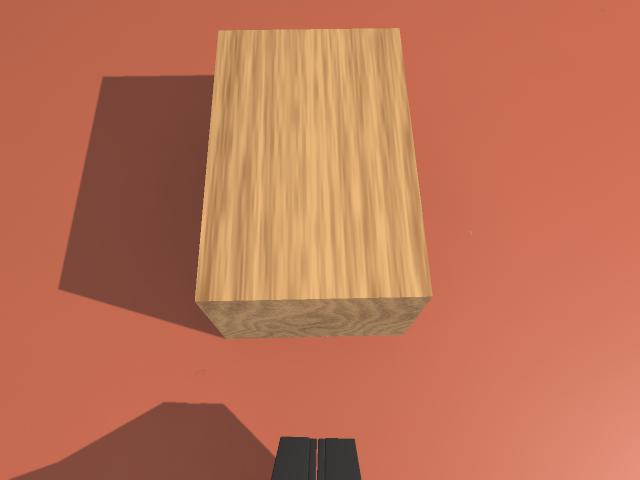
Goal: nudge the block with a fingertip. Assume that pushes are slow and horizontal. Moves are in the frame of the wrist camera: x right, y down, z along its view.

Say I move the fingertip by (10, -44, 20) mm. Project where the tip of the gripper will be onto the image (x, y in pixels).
(360, 235)

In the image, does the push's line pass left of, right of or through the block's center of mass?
Right of it

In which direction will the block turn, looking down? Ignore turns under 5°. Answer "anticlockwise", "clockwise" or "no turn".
anticlockwise
